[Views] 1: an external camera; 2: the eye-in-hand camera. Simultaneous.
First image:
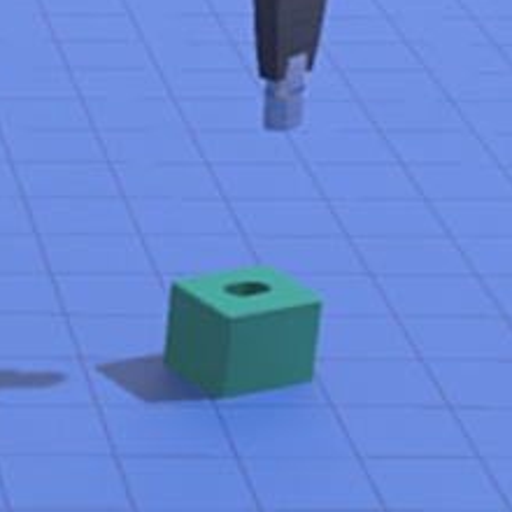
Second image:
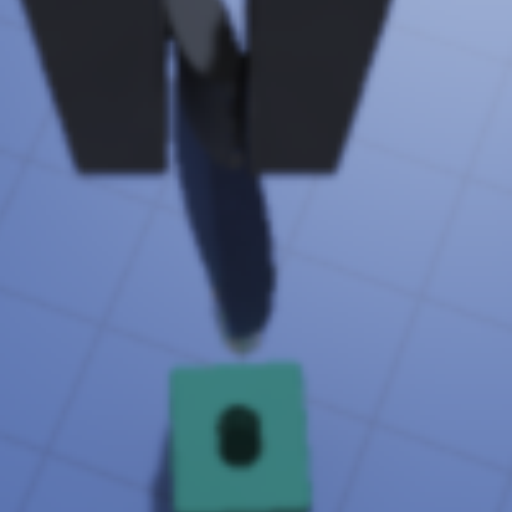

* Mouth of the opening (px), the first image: [247, 288]
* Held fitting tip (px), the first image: [282, 125]
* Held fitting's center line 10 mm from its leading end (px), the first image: [286, 56]
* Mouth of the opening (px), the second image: [239, 436]
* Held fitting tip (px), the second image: [238, 326]
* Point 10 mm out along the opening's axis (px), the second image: [239, 405]
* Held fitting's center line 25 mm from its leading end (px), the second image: [226, 224]
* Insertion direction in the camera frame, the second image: [0.01, 0.37, 0.93]
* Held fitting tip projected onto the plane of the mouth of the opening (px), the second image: [237, 410]
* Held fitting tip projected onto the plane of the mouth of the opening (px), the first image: [263, 285]
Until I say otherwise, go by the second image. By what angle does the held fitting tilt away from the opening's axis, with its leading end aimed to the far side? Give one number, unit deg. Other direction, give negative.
2
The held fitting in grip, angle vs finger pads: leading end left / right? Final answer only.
Right
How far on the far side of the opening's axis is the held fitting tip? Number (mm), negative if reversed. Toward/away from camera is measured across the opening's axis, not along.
3.0
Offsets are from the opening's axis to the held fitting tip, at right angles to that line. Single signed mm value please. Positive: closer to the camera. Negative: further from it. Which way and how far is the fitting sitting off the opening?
-3.0
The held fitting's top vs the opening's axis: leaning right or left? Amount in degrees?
3 degrees left
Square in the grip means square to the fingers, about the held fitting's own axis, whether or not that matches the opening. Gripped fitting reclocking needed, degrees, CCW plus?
-20°
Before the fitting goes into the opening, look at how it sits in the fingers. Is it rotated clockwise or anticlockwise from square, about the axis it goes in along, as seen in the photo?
It's rotated anticlockwise from square.
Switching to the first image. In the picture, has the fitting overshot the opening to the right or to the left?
It has overshot to the right.
